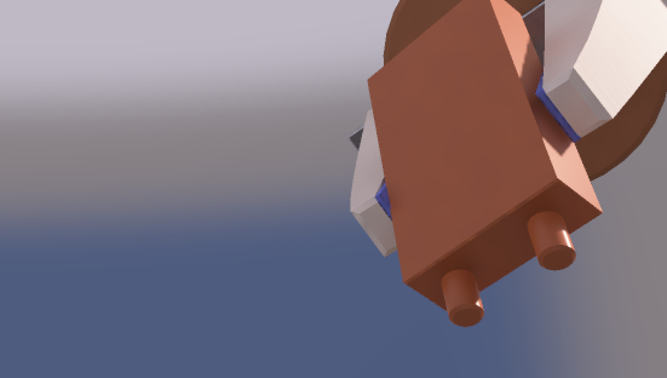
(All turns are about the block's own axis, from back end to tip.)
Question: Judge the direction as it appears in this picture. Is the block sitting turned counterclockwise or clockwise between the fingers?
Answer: Counterclockwise
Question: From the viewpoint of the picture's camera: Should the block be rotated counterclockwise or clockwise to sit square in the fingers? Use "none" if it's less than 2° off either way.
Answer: Clockwise
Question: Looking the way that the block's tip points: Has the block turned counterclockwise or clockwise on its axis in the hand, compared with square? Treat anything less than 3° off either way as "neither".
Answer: Clockwise
